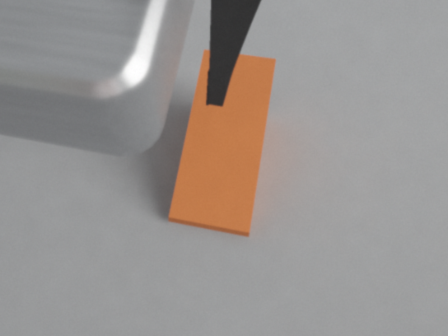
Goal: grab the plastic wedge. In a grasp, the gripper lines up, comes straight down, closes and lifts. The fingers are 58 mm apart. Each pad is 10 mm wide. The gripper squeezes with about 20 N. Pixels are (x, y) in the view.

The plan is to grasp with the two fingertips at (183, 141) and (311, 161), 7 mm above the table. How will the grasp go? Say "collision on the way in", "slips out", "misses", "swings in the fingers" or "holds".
holds
